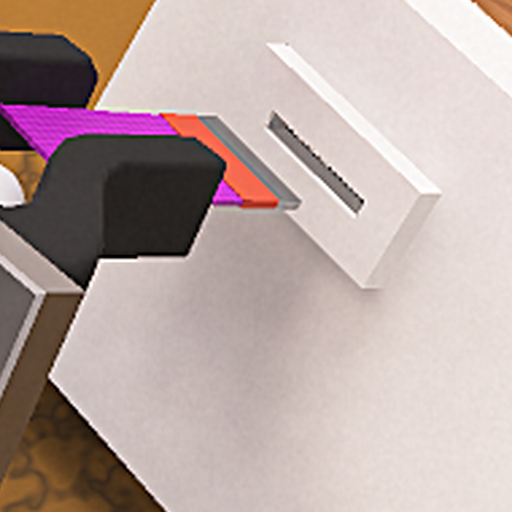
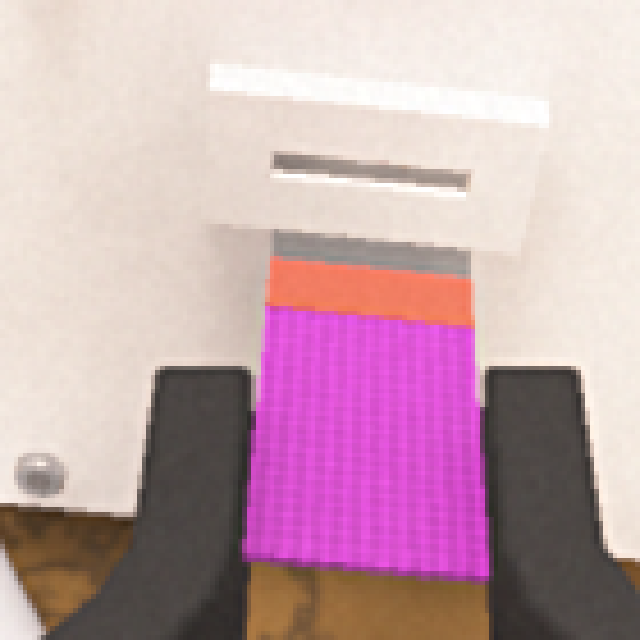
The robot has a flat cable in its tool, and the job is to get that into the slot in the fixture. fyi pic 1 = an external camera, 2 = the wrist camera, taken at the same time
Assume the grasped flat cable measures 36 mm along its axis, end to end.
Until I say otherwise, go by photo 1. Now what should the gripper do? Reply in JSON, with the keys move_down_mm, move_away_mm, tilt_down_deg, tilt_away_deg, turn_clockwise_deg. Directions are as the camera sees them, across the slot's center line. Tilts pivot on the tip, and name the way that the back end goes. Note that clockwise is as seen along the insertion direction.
{"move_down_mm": -0.1, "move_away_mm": 0.1, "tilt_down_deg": 1, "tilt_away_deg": 0, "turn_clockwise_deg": 0}
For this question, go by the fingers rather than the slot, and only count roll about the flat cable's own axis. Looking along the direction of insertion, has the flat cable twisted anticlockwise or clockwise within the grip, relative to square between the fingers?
clockwise
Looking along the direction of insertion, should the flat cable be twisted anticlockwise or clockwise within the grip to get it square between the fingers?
anticlockwise
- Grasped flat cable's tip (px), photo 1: (256, 162)
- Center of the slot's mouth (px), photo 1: (313, 164)
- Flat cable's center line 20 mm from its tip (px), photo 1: (140, 156)
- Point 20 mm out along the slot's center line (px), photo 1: (201, 160)
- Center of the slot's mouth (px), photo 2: (370, 173)
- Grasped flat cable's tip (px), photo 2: (371, 245)
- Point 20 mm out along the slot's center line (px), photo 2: (369, 318)
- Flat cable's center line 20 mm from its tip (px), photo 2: (368, 407)
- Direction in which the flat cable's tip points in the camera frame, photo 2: [0.00, -0.66, 0.75]
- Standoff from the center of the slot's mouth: 10.4 mm
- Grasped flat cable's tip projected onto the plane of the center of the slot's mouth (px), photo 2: (371, 174)
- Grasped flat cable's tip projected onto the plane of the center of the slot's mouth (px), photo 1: (313, 164)
